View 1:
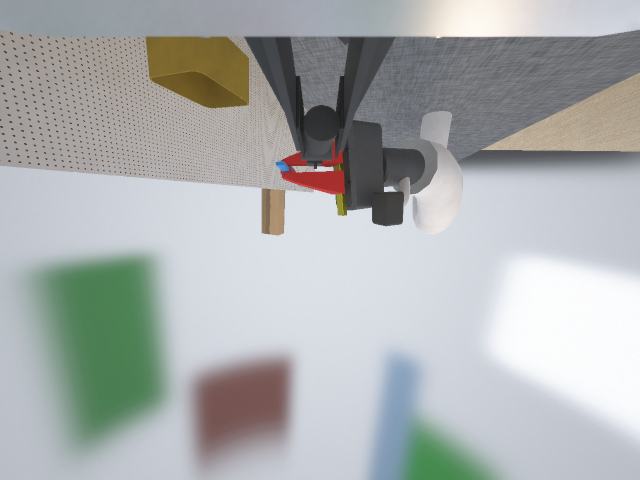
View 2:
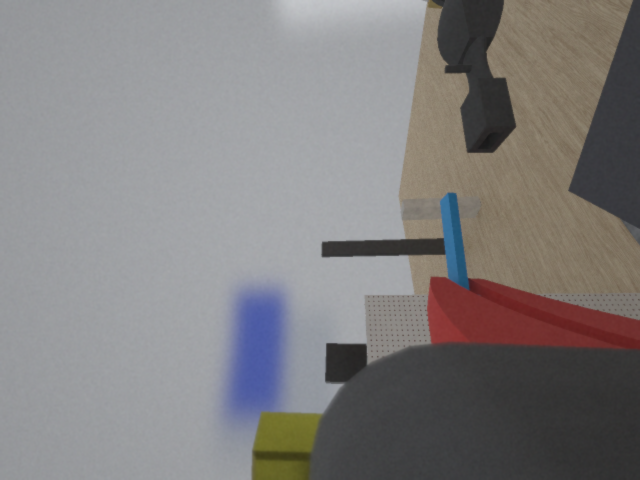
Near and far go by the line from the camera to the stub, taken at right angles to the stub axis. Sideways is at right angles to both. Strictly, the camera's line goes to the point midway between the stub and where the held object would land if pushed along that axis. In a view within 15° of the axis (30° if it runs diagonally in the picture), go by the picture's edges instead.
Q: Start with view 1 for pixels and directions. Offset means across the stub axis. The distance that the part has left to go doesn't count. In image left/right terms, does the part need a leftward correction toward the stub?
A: Yes
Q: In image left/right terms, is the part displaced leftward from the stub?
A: No
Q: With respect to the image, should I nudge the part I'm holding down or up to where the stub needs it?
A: down
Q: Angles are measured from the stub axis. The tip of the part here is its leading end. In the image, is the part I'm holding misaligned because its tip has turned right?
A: No
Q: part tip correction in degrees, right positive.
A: 2
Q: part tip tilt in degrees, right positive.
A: -2
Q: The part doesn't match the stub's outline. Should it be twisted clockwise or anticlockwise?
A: anticlockwise
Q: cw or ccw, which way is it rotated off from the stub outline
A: cw
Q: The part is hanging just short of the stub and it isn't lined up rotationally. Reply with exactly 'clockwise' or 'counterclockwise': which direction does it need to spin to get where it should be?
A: counterclockwise
